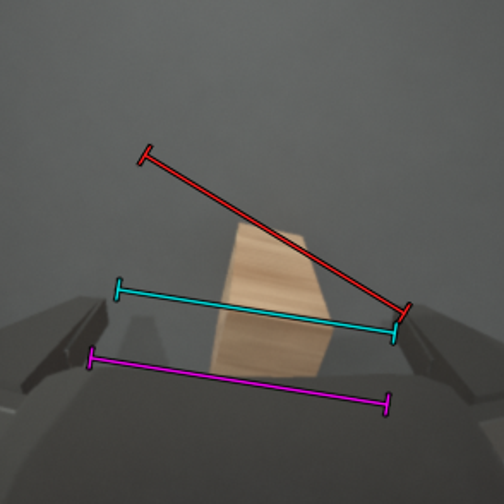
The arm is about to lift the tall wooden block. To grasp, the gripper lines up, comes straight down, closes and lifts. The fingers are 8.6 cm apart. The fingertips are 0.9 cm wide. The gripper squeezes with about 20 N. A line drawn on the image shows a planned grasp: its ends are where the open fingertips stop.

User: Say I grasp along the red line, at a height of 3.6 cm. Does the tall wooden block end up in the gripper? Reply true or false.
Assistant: false
